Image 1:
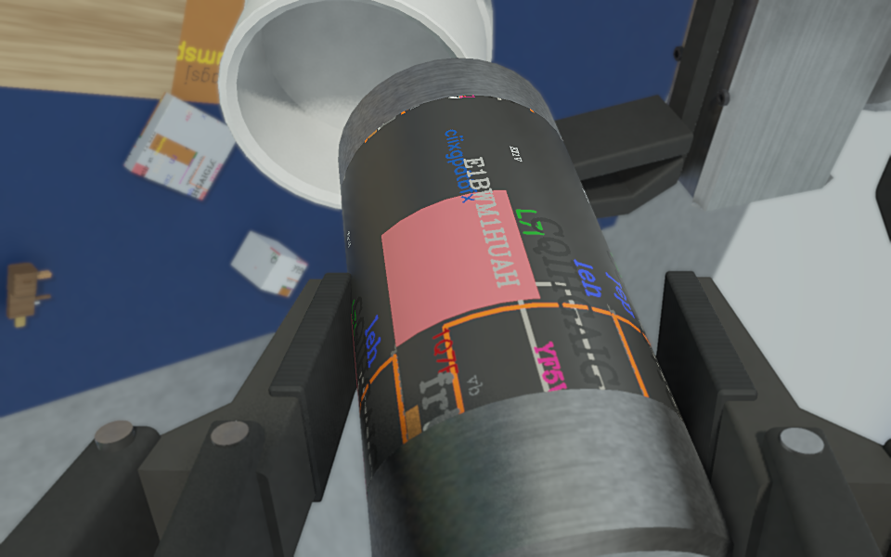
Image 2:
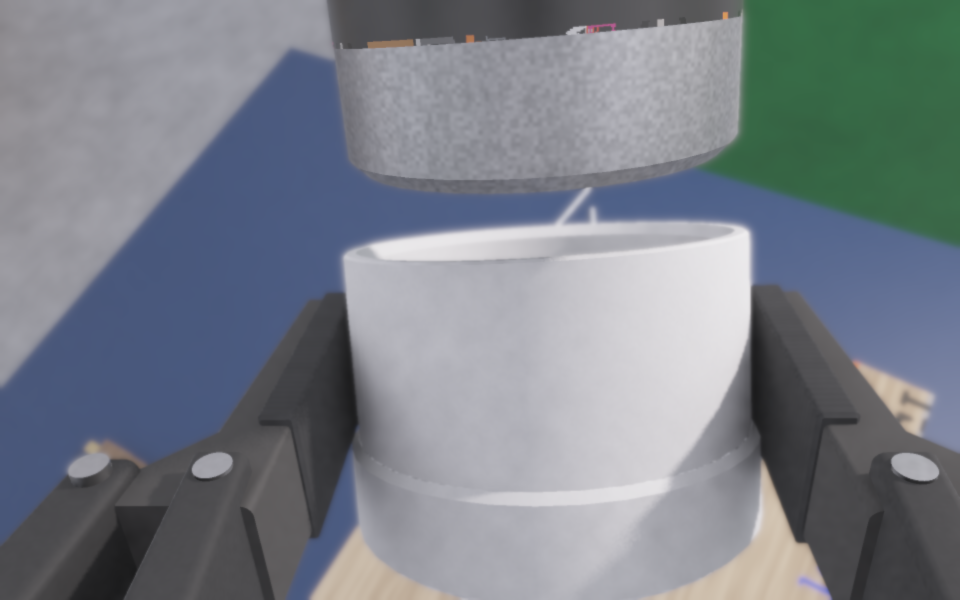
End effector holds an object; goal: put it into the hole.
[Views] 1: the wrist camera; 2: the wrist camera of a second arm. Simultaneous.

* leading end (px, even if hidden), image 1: (446, 150)
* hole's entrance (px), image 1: (352, 115)
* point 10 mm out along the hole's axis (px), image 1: (346, 140)
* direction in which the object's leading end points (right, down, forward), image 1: [-0.15, -0.74, 0.66]
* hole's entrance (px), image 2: (541, 238)
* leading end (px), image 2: (539, 153)
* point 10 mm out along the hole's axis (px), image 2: (537, 178)
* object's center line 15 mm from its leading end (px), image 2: (533, 35)
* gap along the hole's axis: 13.2 mm
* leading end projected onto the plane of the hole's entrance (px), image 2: (544, 251)
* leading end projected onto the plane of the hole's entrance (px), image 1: (449, 116)
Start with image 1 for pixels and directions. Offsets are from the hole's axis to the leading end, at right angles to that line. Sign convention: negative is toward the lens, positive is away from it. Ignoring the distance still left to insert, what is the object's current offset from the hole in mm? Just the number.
-4.7
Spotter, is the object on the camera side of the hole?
Yes
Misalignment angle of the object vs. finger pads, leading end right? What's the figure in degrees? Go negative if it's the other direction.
-12
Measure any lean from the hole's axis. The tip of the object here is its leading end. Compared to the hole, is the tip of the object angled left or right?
Left.
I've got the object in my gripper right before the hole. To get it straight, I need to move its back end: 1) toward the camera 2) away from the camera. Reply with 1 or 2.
2
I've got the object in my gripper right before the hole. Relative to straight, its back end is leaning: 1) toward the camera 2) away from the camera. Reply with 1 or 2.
1
